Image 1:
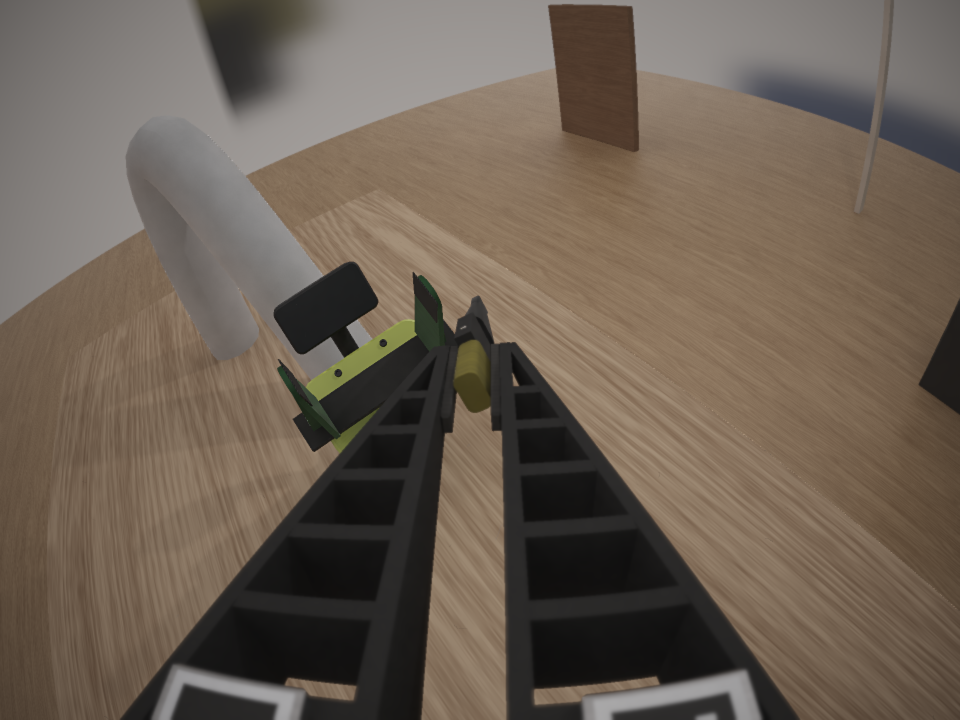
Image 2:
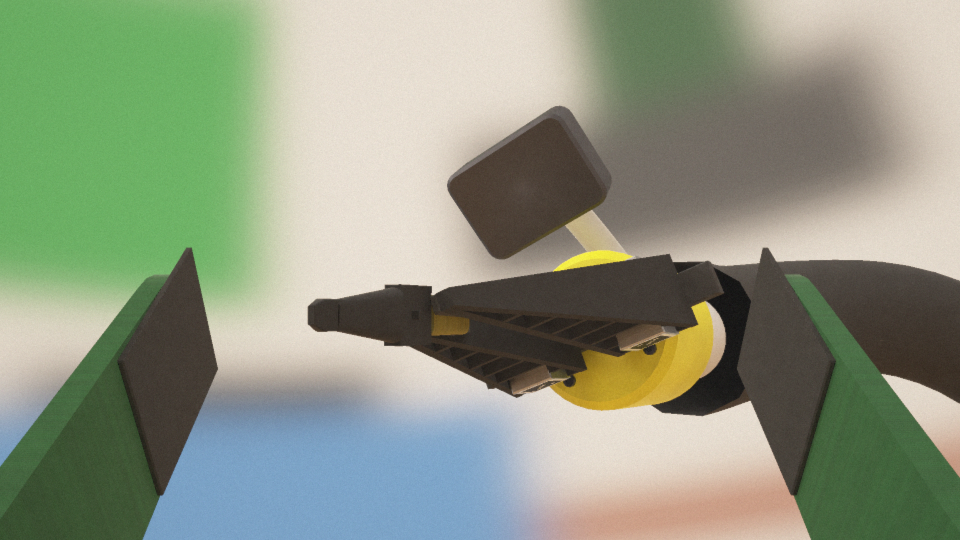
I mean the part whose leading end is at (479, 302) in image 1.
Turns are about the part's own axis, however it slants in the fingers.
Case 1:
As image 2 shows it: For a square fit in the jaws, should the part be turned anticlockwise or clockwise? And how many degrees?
Anticlockwise, 22°

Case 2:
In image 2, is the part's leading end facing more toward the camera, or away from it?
Toward
